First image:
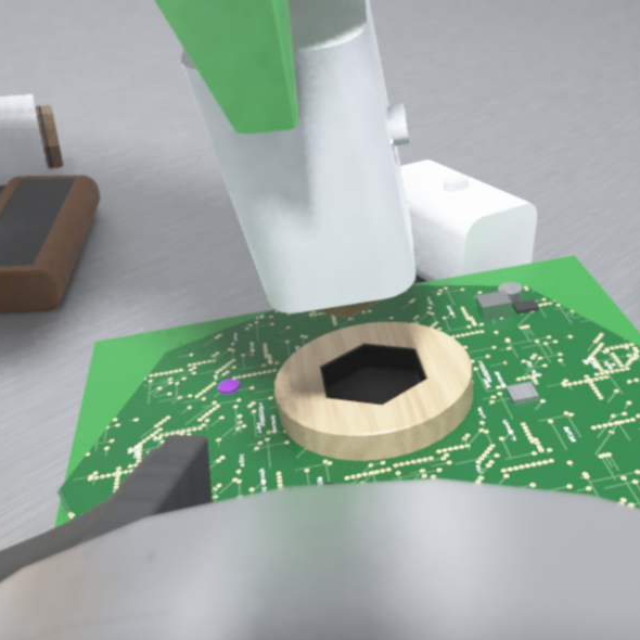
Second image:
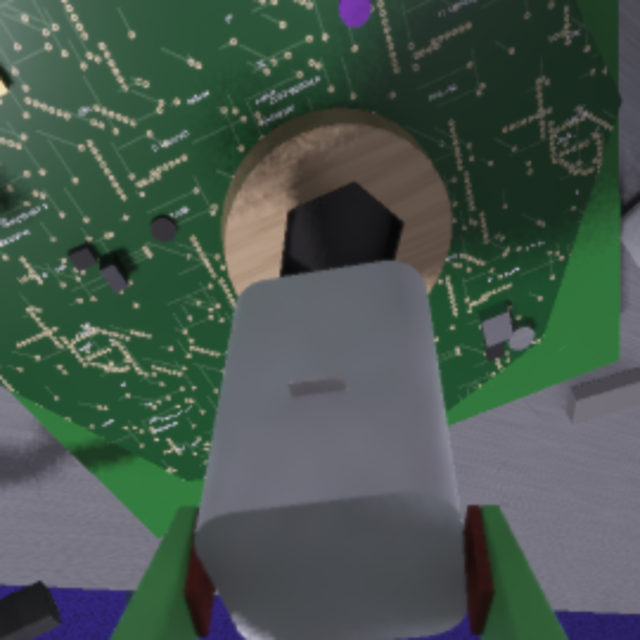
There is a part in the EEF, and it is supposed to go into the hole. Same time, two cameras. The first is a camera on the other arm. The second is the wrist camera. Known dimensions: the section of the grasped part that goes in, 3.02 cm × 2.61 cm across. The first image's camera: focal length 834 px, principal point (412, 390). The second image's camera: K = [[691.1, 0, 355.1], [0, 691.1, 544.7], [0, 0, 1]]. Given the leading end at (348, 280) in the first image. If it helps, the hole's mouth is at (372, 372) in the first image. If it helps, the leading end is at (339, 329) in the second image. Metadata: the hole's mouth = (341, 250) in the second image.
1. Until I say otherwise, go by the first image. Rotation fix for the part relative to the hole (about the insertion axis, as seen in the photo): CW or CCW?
CCW

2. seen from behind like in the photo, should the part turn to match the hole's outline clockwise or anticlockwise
anticlockwise

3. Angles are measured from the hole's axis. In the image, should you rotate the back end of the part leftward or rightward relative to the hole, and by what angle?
Rightward, 5°

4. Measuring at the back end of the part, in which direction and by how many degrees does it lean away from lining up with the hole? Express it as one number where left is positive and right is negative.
+5°

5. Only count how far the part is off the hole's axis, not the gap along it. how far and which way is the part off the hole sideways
2.7 mm left

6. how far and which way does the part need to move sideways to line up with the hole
2.7 mm right

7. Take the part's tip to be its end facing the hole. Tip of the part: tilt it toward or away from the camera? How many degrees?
Toward, 10°

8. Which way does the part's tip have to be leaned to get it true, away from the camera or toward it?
Toward

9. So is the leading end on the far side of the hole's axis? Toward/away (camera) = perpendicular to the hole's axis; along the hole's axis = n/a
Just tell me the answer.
no

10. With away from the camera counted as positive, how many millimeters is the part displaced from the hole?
-6.0 mm
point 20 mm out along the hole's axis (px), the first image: (363, 309)
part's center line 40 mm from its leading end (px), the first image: (308, 133)
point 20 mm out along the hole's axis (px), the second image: (358, 298)
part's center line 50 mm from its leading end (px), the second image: (339, 507)
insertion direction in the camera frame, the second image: [-0.20, -0.78, 0.59]
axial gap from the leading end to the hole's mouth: 31.9 mm
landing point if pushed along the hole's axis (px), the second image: (313, 248)
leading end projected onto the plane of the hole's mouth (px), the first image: (364, 386)
